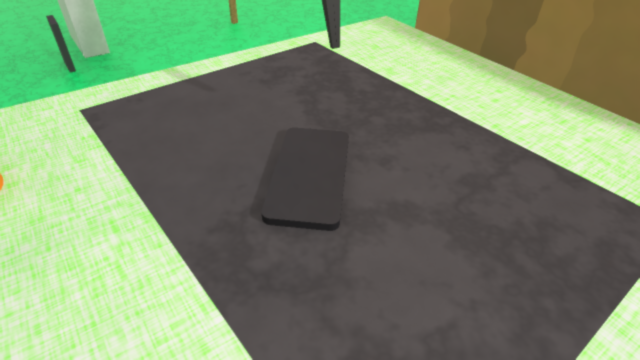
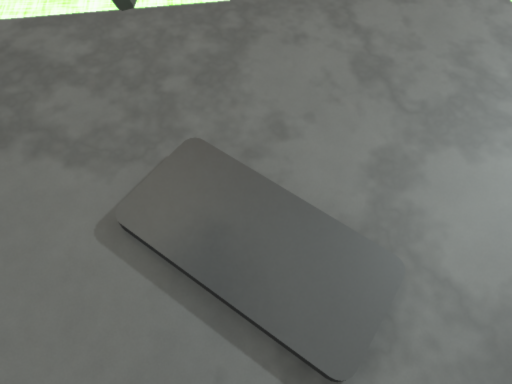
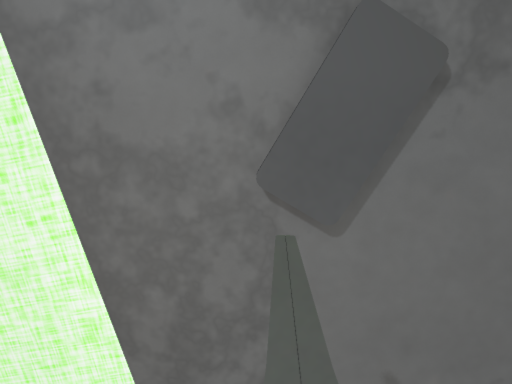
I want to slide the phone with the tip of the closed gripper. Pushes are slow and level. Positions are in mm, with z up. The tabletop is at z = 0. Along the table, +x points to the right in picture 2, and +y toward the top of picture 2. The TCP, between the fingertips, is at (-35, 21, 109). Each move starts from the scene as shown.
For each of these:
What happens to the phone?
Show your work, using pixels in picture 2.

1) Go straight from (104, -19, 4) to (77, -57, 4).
Center of mass: (255, 242)
Path: (404, 219) to (369, 282)
Looking along the push, its line passes 62 mm left of the center of mass.
Pushing on the left turns it clockwise.
Answer: It slides, and turns clockwise by about 15° (seen from above).

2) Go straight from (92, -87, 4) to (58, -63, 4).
Center of mass: (255, 242)
Path: (408, 344) to (333, 294)
The line of the push goes through the center of mass.
That leaves almost no lever to turn it.
Answer: It slides along with almost no turn.
